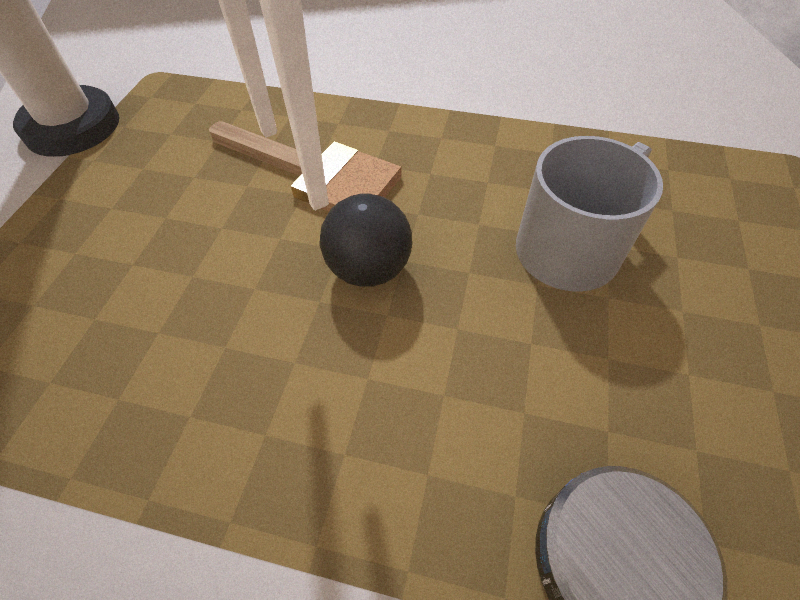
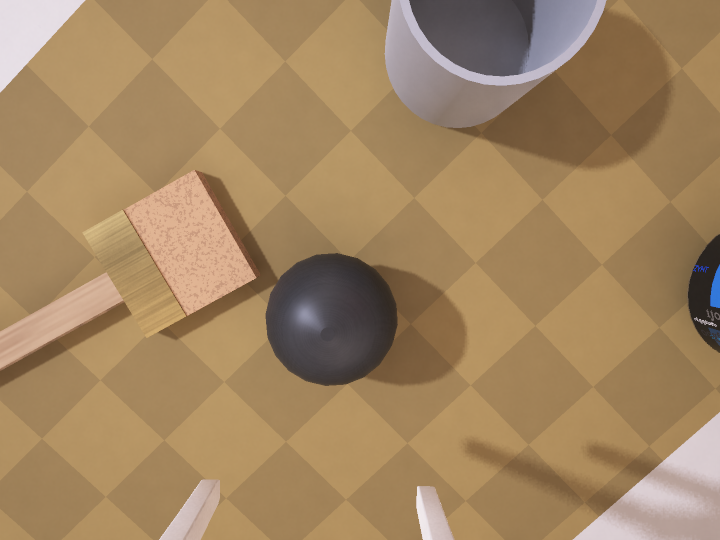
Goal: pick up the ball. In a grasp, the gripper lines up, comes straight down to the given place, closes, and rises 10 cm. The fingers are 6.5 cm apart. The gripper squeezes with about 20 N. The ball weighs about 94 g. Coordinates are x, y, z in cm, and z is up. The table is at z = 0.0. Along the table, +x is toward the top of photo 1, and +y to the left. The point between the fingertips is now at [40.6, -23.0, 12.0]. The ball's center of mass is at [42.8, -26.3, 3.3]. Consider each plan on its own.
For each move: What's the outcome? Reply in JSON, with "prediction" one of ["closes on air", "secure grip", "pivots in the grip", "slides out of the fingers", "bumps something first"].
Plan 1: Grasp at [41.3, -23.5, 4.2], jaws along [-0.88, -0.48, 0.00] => {"prediction": "slides out of the fingers"}
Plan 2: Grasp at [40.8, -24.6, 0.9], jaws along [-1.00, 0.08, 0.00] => {"prediction": "bumps something first"}
